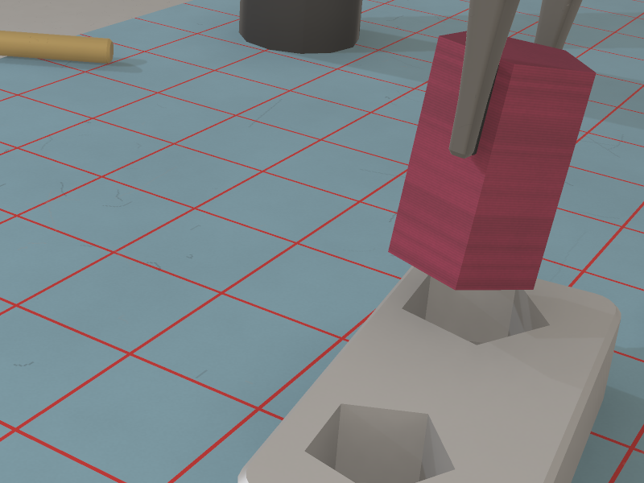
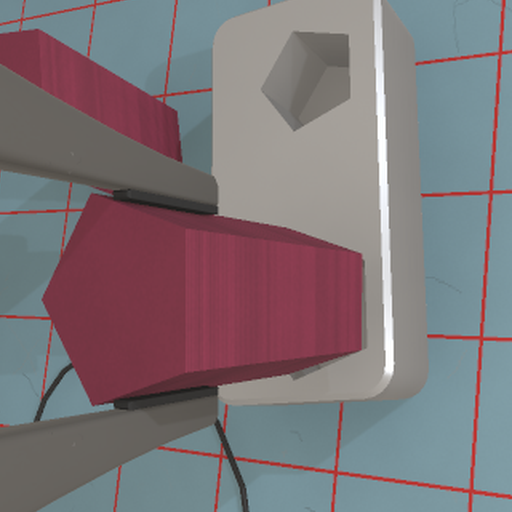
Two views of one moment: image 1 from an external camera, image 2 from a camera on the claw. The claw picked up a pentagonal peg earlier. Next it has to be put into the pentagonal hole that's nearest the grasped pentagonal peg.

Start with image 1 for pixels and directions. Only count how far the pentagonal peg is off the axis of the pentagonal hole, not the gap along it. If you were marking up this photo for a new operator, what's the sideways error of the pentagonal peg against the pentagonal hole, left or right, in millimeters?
Left, 5.0 mm
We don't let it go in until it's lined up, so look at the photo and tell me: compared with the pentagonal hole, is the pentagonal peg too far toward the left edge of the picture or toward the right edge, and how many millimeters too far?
Toward the left edge, 5.0 mm
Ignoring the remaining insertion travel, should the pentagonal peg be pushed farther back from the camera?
No.
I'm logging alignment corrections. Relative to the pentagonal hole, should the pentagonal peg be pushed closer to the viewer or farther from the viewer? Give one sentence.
It should be pushed closer to the viewer.
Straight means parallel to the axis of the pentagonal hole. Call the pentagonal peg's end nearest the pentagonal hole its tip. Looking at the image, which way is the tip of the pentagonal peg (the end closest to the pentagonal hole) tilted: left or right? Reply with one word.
left
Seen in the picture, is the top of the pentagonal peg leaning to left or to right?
right
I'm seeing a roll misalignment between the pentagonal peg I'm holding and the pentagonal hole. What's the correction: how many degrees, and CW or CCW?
7° CCW
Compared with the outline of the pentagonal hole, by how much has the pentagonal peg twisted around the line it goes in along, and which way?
Clockwise, 7°.
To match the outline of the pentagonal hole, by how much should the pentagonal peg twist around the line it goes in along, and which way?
Anticlockwise, 7°.
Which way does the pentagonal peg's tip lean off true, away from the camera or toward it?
Toward
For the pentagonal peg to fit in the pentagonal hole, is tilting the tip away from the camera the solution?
Yes
